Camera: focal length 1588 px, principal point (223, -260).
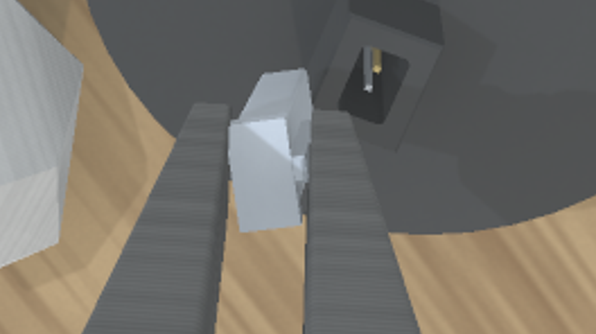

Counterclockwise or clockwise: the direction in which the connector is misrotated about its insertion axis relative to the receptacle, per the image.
counterclockwise

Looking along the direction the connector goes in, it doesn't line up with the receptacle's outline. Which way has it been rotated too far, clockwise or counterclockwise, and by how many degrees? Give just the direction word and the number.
counterclockwise 30.6

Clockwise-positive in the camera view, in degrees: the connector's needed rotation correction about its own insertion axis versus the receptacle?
30.6°

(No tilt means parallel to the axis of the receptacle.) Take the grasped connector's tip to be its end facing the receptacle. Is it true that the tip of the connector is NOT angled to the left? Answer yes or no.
yes

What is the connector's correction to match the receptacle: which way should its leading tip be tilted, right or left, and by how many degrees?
Left, 3.1 degrees

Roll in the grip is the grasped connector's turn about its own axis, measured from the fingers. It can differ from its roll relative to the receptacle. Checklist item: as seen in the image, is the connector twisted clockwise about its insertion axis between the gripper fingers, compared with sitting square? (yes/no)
No

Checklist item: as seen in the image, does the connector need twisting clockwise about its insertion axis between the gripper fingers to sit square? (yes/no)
Yes

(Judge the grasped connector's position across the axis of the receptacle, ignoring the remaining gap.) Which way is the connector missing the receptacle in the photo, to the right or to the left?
It's missing it to the left.

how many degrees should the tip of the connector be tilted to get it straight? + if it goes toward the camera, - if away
+18.2°

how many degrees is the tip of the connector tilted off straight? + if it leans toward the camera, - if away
-18.2°

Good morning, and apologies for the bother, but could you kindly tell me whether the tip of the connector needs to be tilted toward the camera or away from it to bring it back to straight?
Toward
